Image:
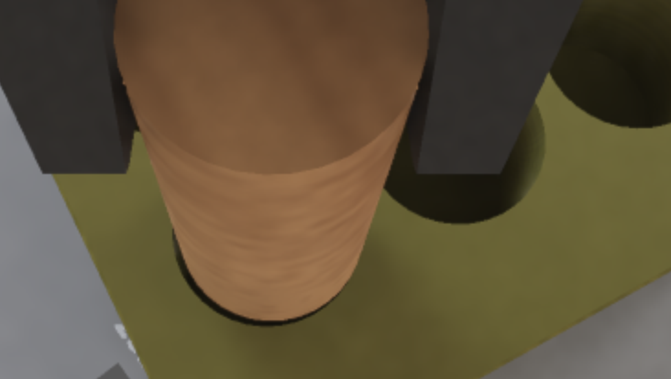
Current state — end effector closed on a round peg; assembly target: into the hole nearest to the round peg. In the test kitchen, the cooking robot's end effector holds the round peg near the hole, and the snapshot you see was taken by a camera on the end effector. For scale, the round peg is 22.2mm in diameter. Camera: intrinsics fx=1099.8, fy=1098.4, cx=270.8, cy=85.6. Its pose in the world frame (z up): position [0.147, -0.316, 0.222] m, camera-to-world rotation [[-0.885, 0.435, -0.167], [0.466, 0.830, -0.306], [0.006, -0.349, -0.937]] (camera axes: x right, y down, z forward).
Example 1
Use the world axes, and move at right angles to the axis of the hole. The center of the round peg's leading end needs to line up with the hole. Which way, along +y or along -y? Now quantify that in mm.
0.9 mm -y
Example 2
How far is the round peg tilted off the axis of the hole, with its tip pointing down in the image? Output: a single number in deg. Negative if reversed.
1
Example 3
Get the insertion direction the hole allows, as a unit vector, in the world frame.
[0.00, 0.00, -1.00]
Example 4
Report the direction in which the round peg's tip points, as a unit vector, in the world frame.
[0.00, 0.02, -1.00]
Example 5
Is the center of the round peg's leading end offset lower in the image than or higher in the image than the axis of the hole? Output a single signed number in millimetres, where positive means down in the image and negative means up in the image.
0.7
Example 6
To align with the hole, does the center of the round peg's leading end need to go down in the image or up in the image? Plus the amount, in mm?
0.7 mm up
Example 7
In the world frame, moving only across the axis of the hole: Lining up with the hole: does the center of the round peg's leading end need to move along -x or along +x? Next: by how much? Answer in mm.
0.1 mm +x
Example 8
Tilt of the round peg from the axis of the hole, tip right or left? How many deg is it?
0°
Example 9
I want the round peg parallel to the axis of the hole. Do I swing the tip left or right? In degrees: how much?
0°
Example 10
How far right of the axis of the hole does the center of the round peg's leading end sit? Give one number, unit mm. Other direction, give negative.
0.5
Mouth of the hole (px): (267, 231)
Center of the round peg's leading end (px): (271, 228)
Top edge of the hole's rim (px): (267, 141)
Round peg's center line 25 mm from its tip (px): (271, 167)
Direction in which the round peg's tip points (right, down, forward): [0.00, 0.36, 0.93]
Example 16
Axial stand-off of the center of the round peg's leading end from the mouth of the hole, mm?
Can't tell exactly from nearly end-on: probably 0 to 10 mm. A look from the side would help.
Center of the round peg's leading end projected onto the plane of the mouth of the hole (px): (271, 236)
